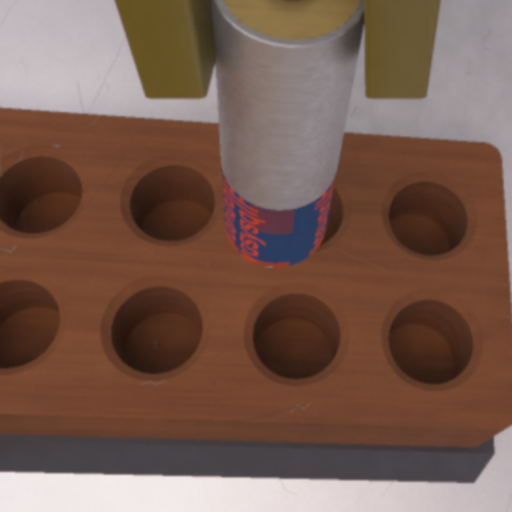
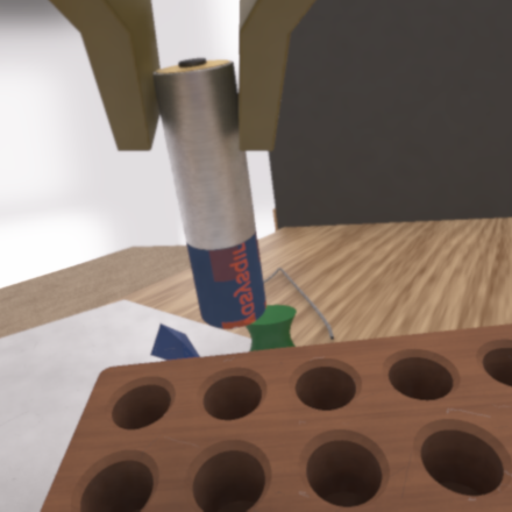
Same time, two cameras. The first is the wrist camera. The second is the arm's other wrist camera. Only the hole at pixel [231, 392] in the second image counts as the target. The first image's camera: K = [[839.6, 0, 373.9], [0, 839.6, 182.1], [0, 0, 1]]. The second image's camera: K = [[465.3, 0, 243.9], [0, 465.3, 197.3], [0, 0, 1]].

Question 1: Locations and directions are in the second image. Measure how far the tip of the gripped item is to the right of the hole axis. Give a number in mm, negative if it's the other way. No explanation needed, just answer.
4.8
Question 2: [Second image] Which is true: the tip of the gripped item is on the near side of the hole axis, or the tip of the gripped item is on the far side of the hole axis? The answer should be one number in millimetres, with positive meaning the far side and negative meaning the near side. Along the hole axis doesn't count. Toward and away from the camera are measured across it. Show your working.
The second image: leading end at (233, 308), hole at (231, 392)
The first image: leading end at (275, 221), hole at (297, 333)
Let g be the gap along the axis, d the offset away from the second image's camera, and s the offset to the right in the second image
s ≈ 4.8 mm
In the second image it looks 20.6 mm out along the axis: 0.74 g + 0.67 d - 0.01 s = 20.6
In the first image it looks 18.9 mm out along the axis: 0.27 g - 0.93 d - 0.27 s = 18.9
Solving: g = 37.7 mm, d = -10.8 mm
Final answer: -10.8
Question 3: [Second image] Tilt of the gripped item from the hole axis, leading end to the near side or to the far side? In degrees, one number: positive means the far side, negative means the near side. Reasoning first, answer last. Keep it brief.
Leading end at (233, 308)
50 mm back along its center line: (203, 131)
If it were straight, that would be at (203, 129)
The difference has a component of 1.7 px to the near side
At about 0.82 px/mm, that's 1.7 / 0.82 = 2.1 mm
Its back end leans asin(2.1 / 50) = 2° that way, so its leading end points to the far side
Final answer: 2
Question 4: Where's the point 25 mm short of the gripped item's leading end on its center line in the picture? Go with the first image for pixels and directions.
(280, 153)
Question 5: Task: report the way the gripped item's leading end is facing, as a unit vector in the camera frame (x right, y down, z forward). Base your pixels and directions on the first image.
[-0.13, 0.47, 0.88]
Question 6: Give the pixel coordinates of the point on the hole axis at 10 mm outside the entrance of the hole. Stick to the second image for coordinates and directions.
(227, 367)
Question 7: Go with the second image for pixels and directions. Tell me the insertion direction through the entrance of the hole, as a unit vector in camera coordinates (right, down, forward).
[0.13, 0.93, 0.34]
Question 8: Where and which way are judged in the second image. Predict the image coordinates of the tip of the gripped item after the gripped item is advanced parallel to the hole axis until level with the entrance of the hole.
(251, 414)
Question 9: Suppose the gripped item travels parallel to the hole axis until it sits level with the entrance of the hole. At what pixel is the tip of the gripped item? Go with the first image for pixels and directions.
(271, 287)
